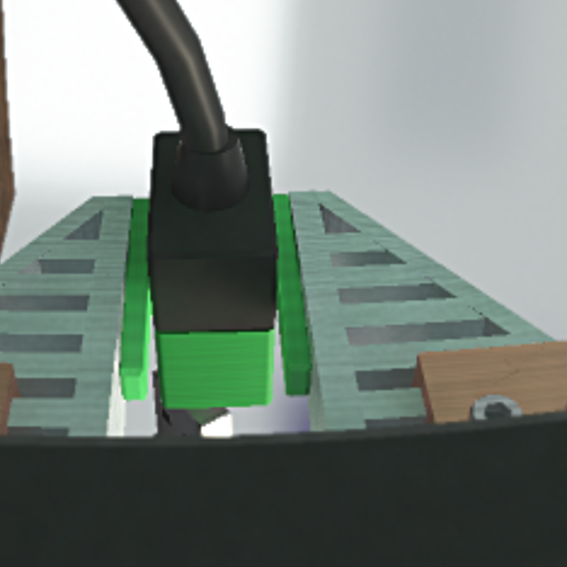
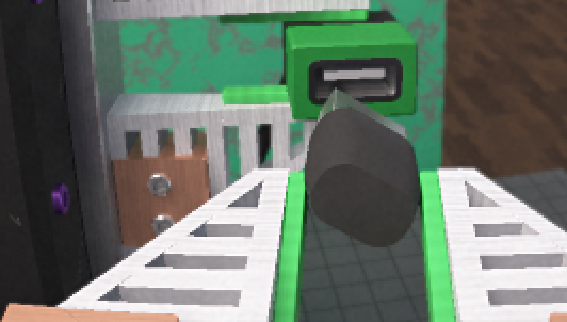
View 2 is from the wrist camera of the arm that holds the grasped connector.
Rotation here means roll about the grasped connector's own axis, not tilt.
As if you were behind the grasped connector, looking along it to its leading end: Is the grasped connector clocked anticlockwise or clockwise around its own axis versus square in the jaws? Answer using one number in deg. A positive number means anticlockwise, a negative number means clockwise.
-31
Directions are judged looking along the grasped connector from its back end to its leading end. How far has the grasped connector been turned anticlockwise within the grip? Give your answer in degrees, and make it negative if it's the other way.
-31
